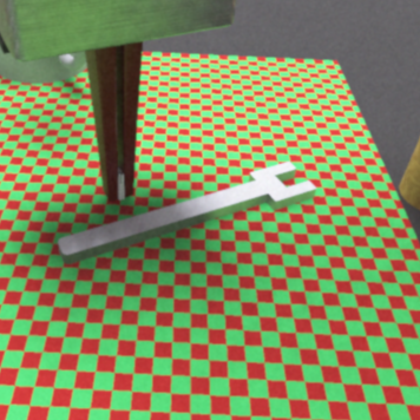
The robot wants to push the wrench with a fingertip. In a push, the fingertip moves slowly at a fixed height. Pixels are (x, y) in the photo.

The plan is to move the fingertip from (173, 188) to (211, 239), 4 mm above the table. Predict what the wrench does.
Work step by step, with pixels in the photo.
In the photo, it goes mostly down.
The center of mass is at (202, 209).
The push's line passes left of the center of mass.
Pushing down, left of the center of mass, turns it counterclockwise.
Answer: It slides, and turns counterclockwise by about 15° (seen from above).
